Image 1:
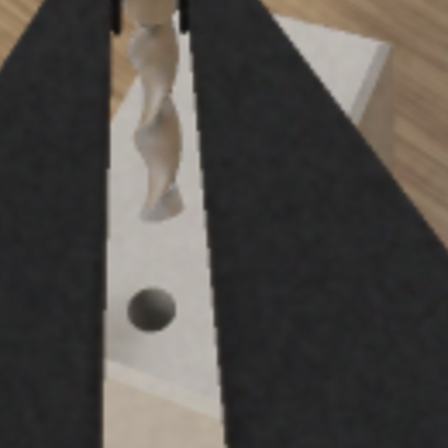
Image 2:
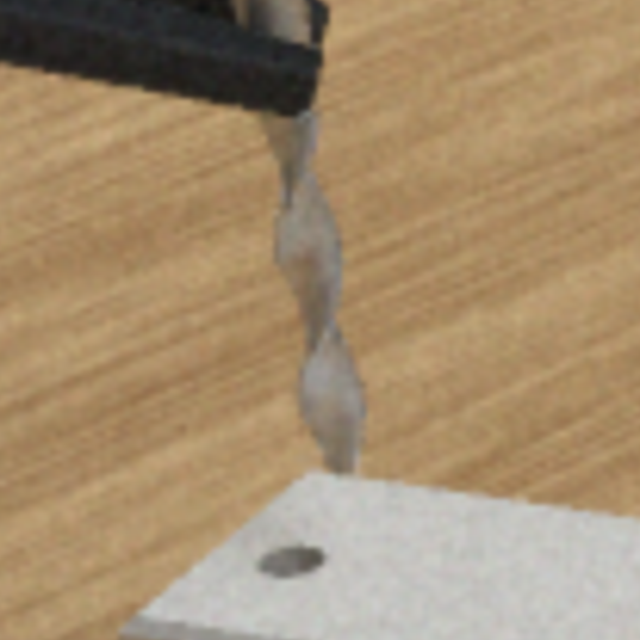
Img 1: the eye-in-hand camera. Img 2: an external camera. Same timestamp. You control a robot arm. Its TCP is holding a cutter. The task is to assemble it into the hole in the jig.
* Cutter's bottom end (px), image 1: x=161, y=212
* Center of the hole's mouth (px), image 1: x=151, y=309
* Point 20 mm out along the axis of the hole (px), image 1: x=132, y=216
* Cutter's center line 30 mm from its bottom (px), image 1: x=152, y=47
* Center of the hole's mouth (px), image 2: x=291, y=561
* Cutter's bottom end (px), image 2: x=339, y=461
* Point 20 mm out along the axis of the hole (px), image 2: x=254, y=369
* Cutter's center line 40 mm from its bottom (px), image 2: x=280, y=72
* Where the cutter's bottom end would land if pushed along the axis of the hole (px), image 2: x=360, y=569
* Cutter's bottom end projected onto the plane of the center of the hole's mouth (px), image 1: x=170, y=263

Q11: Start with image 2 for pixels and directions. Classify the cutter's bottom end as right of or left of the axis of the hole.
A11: Right

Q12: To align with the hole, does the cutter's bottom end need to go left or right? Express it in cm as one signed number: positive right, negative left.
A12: -0.60

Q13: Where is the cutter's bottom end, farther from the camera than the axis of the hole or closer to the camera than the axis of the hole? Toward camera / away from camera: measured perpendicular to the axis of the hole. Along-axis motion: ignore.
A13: Closer

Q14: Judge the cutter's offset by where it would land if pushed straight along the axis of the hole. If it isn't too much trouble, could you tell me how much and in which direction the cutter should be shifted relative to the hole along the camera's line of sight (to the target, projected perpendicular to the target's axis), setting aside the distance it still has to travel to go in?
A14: 3.7 mm away from the camera

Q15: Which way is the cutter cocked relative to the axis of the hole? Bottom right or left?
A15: Left

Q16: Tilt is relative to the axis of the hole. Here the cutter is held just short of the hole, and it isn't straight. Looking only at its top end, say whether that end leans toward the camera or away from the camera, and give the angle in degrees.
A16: Toward the camera, 5°
